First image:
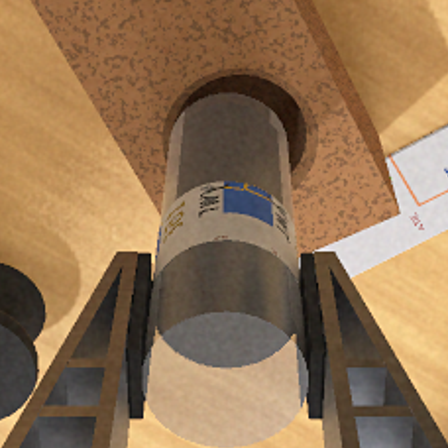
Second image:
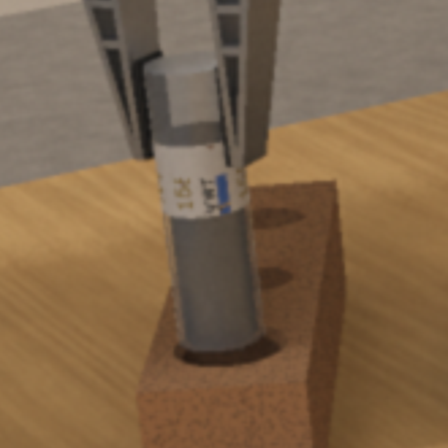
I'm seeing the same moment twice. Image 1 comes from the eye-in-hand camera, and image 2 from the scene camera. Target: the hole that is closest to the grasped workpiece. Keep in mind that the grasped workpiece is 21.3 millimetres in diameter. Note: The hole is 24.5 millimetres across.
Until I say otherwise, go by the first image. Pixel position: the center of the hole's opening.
x=240, y=141

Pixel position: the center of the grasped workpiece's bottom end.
x=228, y=145

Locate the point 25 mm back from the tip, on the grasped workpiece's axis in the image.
x=227, y=211

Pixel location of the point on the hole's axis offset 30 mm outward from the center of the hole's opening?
x=242, y=220

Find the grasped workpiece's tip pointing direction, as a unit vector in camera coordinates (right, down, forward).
[0.01, -0.45, 0.89]

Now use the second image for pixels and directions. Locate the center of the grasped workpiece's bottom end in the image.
x=222, y=339

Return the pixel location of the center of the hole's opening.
x=230, y=345

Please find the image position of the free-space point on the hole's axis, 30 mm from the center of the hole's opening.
x=217, y=231

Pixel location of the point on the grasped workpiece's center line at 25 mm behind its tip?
x=210, y=244

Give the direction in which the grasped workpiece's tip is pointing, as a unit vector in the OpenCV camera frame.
[0.08, 0.94, 0.34]

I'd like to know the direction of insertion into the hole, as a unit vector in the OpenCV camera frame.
[0.07, 0.94, 0.34]

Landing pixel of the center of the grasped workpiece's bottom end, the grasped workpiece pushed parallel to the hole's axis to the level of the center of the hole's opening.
x=223, y=345

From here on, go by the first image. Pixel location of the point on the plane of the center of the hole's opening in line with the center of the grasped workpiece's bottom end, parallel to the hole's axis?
x=228, y=141

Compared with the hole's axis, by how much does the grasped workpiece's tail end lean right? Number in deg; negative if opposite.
0

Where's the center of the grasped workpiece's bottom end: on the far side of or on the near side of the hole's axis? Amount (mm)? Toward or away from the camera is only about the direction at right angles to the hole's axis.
Far side, 0.1 mm
